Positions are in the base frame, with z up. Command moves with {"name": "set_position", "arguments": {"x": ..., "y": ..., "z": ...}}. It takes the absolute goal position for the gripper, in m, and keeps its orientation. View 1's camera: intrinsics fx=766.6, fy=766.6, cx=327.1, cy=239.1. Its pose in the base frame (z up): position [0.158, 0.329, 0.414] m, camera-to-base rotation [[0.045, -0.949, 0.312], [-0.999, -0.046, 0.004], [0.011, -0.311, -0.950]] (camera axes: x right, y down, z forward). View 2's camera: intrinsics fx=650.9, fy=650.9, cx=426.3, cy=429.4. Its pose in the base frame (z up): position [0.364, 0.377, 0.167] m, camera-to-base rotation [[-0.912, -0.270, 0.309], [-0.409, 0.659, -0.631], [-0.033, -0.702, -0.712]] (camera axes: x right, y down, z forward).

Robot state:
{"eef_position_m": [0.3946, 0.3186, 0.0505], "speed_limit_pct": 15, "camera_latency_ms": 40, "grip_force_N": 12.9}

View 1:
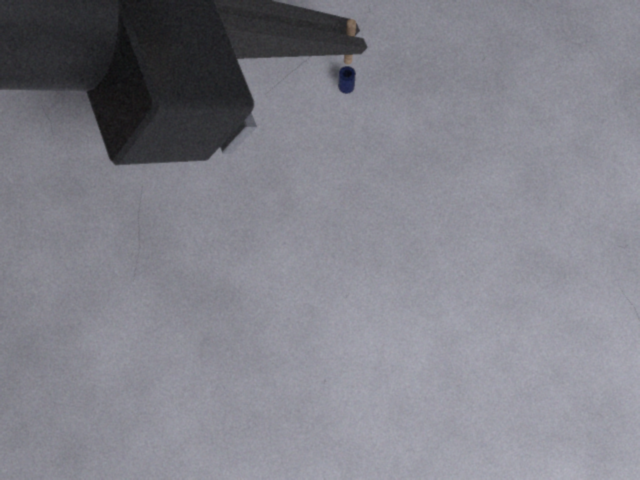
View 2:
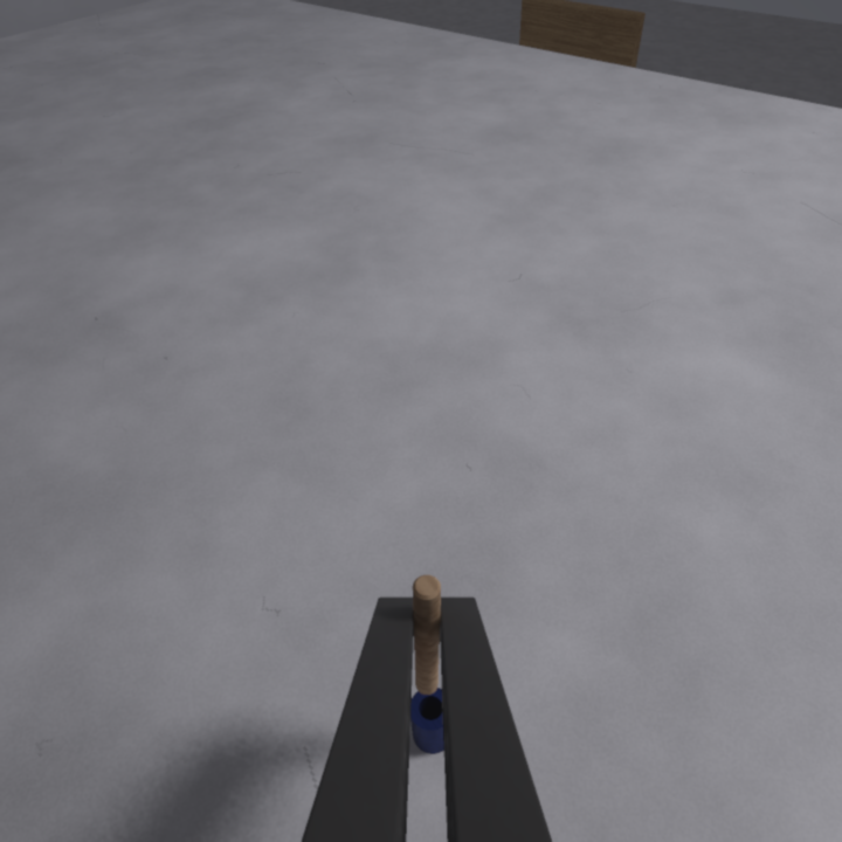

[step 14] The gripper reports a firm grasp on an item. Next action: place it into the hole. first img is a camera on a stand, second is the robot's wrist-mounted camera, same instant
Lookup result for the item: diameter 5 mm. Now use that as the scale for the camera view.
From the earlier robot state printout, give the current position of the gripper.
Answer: [0.3946, 0.3186, 0.0505]
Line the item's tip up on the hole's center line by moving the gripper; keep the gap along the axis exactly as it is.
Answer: {"name": "set_position", "arguments": {"x": 0.3941, "y": 0.3184, "z": 0.0505}}
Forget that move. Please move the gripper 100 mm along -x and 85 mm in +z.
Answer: {"name": "set_position", "arguments": {"x": 0.2946, "y": 0.3186, "z": 0.1355}}
